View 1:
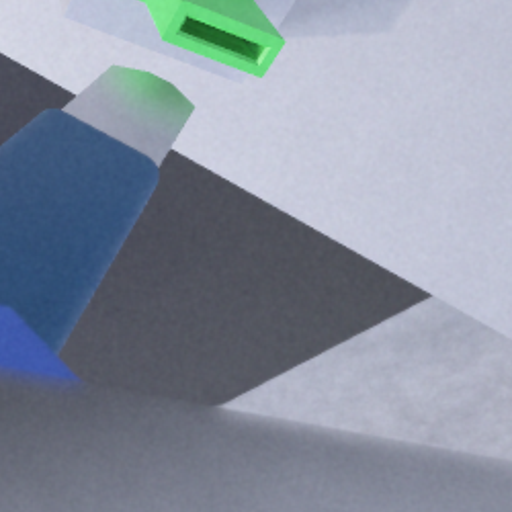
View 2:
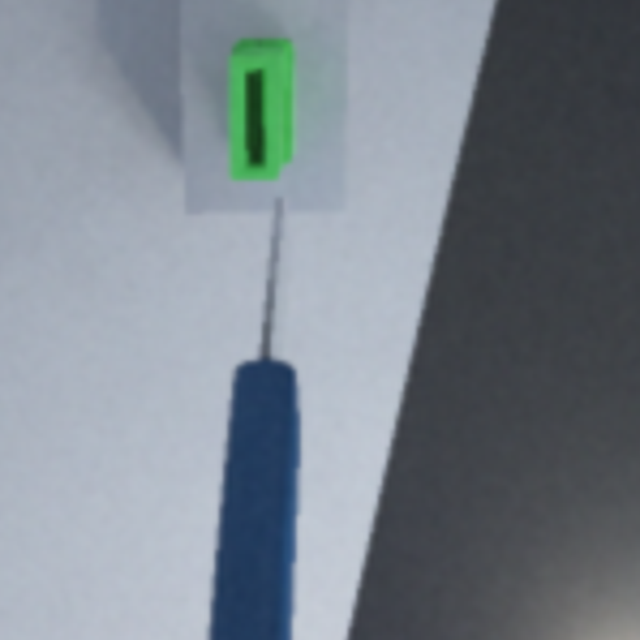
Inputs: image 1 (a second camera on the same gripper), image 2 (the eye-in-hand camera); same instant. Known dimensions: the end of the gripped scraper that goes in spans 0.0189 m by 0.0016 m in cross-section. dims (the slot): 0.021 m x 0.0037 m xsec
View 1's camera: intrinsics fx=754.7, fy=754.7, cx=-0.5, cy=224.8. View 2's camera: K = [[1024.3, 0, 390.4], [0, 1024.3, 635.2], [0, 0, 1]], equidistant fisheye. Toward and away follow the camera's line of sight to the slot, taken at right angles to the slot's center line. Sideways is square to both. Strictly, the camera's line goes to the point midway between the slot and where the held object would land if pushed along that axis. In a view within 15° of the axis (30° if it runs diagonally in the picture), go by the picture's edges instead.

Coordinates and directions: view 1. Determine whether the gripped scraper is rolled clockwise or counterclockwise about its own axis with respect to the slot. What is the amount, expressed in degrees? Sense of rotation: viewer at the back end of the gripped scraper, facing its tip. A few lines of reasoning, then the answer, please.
Across its tip, its midline runs from (147, 73) to (172, 85)
Matched to the slot, that would run from (148, 73) to (171, 86)
So it's rolled about 2° counterclockwise
Answer: counterclockwise, 2 degrees
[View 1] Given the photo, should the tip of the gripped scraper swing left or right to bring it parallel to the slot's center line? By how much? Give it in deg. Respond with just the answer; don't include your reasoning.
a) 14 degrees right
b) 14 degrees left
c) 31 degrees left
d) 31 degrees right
b
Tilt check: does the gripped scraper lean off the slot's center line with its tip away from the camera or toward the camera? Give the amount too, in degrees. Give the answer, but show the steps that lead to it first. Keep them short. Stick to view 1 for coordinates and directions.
Tip at (159, 79)
50 mm back along its center line: (94, 156)
If it were straight, that would be at (217, 220)
The difference has a component of 93.5 px toward the camera
At about 5.1 px/mm, that's 93.5 / 5.1 = 18.3 mm
Its back end leans asin(18.3 / 50) = 21° that way, so its tip points away from the camera
Answer: away, 21 degrees
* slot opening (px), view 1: (223, 40)
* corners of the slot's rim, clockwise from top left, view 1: (188, 17), (266, 48), (257, 62), (180, 32)
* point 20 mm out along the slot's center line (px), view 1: (247, 79)
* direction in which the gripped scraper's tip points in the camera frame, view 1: [0.38, -0.40, 0.83]
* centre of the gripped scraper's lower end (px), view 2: (285, 210)
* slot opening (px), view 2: (254, 118)
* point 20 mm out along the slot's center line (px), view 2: (246, 130)
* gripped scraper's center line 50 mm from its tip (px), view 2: (269, 396)
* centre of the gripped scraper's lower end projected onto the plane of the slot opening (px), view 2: (288, 192)
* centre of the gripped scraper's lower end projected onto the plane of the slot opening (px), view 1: (145, 44)
